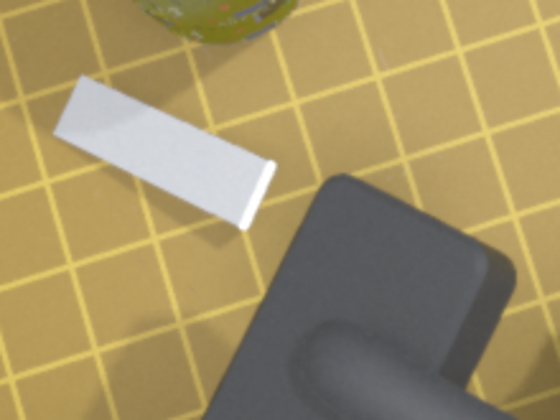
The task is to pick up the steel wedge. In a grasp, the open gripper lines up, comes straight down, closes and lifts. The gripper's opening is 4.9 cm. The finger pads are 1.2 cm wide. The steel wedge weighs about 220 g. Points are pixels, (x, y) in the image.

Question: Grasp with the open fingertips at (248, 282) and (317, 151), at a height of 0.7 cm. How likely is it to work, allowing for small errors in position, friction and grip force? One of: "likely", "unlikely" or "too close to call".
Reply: too close to call
